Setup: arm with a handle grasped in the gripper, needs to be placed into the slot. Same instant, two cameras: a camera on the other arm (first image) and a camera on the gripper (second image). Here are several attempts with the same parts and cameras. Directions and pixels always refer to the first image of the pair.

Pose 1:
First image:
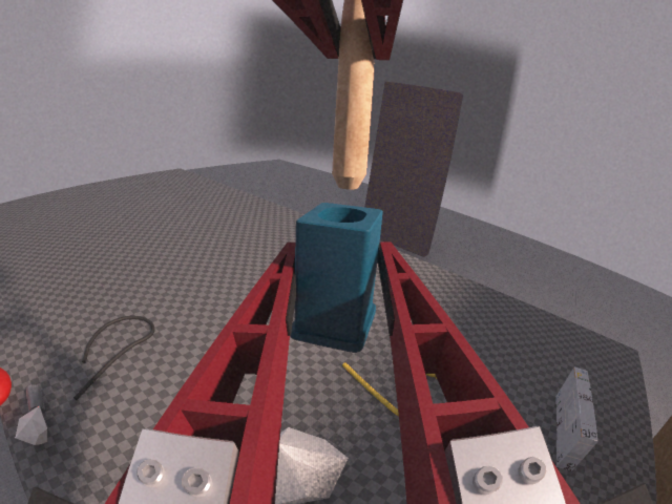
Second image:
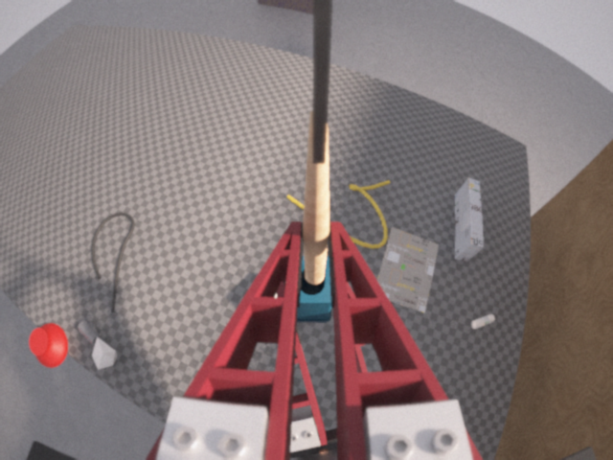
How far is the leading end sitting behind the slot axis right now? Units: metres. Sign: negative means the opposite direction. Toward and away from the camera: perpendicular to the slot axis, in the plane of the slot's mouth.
-0.0013
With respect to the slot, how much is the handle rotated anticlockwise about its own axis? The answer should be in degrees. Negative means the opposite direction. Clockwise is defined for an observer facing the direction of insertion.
0
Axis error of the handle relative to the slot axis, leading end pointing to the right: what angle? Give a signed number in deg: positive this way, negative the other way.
0
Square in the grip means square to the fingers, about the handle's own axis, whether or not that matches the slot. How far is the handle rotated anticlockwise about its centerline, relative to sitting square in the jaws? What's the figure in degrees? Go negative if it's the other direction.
0
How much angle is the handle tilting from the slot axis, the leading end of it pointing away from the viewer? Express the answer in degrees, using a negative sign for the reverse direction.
0
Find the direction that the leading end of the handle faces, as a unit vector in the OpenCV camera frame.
[-0.06, 0.93, 0.36]

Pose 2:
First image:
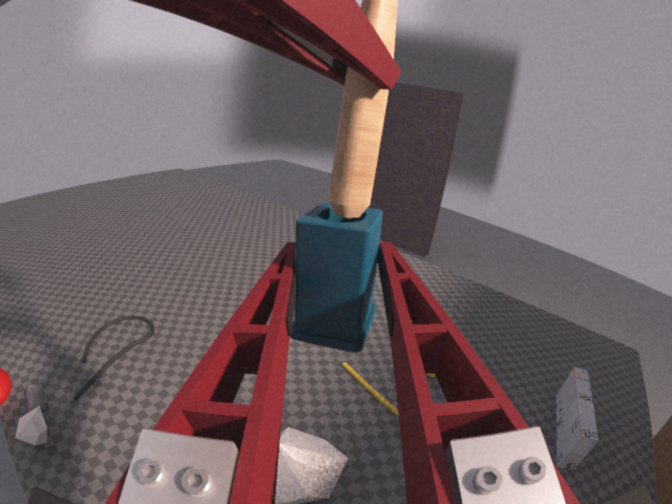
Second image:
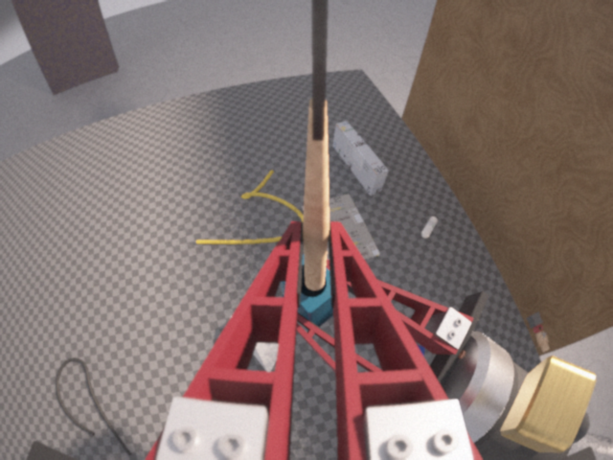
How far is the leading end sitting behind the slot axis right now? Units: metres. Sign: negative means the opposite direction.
-0.0023
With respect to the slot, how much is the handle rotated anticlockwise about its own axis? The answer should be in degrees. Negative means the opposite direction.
-40
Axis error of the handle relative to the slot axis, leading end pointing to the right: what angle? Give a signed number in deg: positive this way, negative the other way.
-5
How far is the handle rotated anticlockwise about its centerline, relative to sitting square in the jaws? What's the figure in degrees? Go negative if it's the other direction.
0
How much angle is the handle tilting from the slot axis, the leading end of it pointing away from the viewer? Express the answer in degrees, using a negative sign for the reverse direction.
-2
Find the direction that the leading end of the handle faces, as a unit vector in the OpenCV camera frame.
[-0.14, 0.93, 0.33]

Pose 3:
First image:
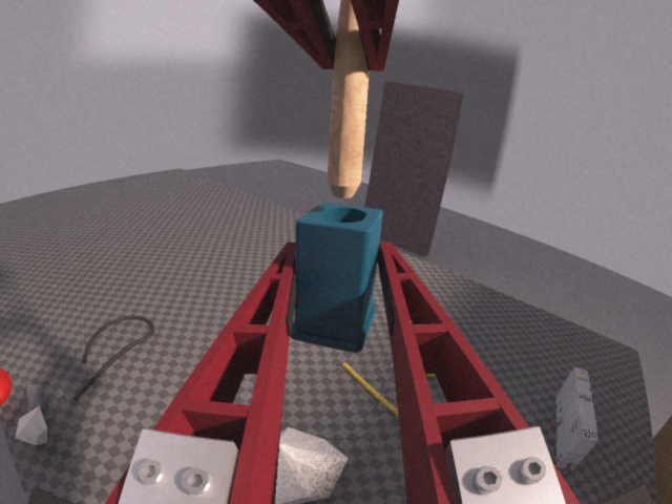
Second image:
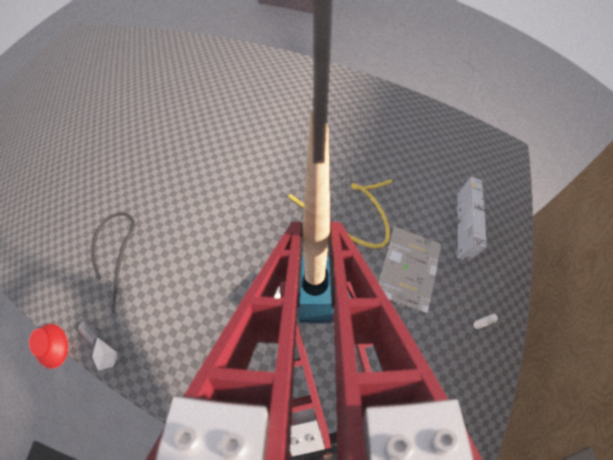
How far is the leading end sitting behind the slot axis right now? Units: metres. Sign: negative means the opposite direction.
0.0005
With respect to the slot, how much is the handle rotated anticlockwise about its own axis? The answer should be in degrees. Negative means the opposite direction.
0
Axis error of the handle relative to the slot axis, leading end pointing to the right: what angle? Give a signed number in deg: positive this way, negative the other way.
0
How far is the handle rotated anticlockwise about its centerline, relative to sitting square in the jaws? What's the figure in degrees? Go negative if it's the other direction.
0
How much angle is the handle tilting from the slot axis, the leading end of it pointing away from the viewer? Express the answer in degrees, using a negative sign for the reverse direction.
0
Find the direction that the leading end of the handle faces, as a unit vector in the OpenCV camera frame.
[-0.06, 0.93, 0.36]

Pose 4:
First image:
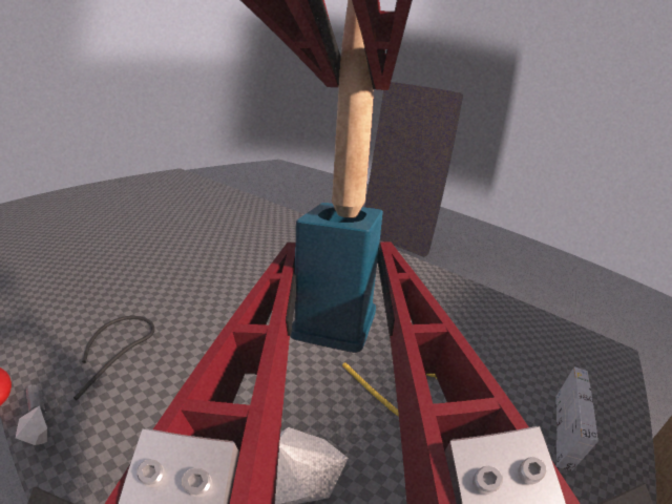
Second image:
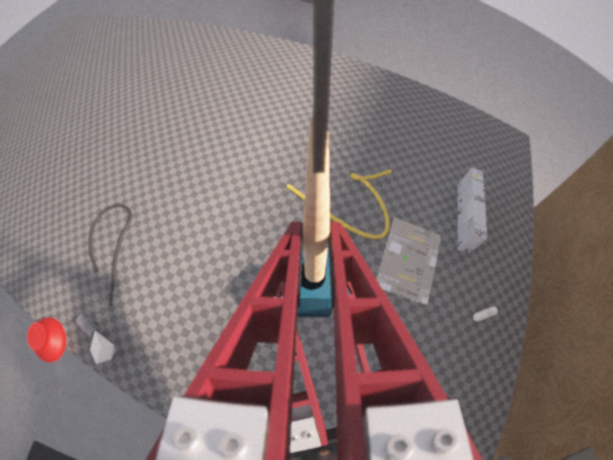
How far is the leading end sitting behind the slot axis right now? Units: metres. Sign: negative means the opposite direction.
0.0002
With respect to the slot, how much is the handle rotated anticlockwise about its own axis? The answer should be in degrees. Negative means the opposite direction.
0
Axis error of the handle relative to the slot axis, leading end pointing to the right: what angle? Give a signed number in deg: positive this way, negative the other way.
0
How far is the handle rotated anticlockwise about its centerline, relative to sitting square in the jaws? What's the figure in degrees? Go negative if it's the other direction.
0
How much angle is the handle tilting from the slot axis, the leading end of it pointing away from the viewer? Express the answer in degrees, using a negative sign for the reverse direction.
0
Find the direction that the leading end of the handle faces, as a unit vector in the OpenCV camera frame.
[-0.06, 0.93, 0.36]
